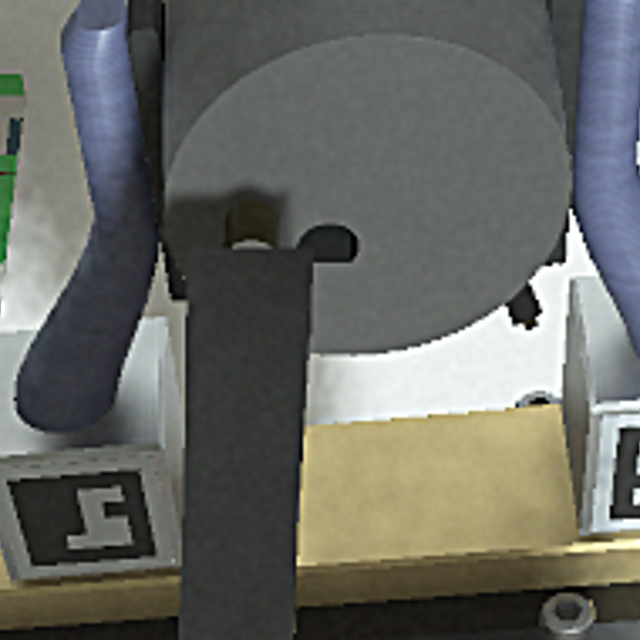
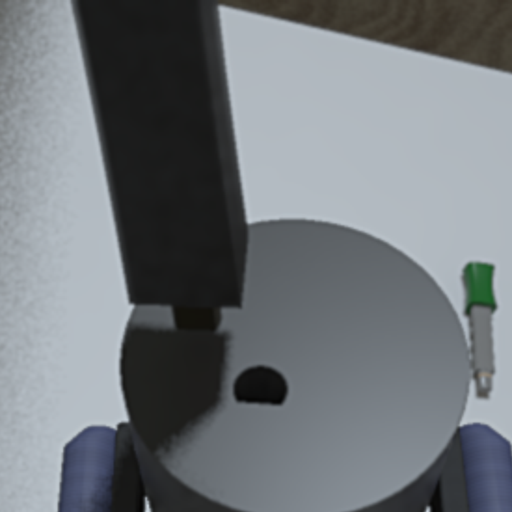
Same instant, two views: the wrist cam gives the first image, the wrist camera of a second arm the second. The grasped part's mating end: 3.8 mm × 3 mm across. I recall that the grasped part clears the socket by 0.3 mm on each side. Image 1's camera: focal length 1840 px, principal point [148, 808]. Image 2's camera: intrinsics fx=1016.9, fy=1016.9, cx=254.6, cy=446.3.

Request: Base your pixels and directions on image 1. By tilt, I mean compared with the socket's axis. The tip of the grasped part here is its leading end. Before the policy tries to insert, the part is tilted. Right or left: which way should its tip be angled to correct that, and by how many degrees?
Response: Left, 2 degrees

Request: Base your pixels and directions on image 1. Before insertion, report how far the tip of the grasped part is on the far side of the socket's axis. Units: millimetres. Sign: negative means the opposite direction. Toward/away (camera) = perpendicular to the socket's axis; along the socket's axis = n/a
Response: -4.8

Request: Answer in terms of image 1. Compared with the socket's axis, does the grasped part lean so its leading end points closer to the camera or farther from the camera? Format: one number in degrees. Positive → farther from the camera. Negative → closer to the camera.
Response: 1

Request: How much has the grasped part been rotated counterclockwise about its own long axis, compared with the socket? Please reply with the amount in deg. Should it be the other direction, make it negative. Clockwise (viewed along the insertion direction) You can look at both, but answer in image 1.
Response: 1
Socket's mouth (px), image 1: [327, 248]
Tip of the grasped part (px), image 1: [252, 221]
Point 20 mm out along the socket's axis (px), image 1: [339, 470]
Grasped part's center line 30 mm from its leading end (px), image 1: [239, 574]
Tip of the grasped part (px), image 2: [197, 319]
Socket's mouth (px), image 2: [260, 389]
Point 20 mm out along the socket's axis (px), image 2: [261, 222]
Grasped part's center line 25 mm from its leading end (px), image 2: [156, 60]
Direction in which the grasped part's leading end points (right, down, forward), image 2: [0.04, 0.47, 0.88]
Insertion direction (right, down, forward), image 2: [0.00, 0.45, 0.89]
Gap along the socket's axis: 2.2 mm
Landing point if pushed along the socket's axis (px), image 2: [199, 334]
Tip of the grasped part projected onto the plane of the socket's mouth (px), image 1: [252, 198]
